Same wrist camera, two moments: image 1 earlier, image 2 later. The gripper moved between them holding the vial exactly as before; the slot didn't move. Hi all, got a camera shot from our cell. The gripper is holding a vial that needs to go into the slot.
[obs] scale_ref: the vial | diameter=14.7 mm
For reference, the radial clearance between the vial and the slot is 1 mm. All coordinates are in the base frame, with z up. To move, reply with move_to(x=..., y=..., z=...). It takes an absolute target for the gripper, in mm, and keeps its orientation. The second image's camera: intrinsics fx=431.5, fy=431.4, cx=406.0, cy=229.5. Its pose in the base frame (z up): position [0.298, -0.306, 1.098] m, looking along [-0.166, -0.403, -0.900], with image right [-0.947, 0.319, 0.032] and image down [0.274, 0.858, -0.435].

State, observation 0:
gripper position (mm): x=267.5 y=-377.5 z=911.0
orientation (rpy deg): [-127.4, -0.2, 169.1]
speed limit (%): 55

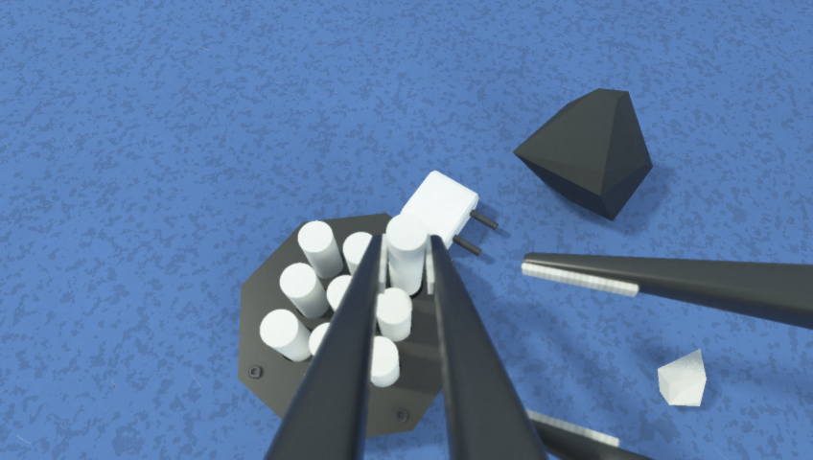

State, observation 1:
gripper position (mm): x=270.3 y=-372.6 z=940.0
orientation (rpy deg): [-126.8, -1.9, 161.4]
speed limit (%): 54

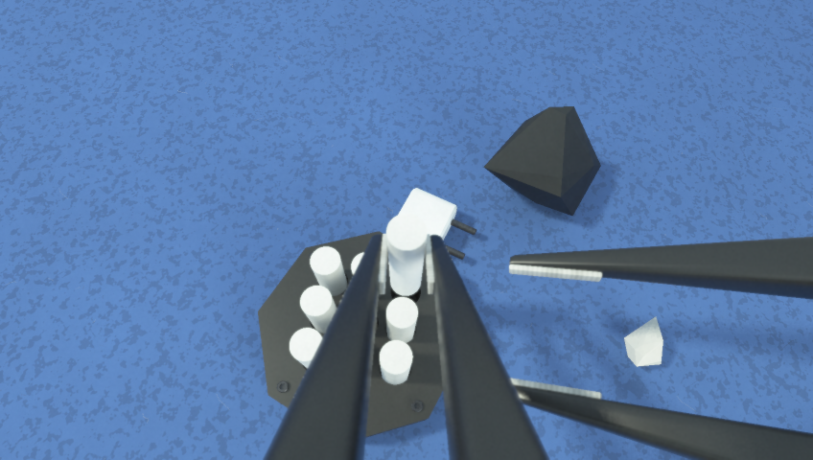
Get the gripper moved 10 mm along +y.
move_to(x=270.3, y=-362.6, z=940.0)

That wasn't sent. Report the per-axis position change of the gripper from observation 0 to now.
x=2.8 y=4.9 z=29.0
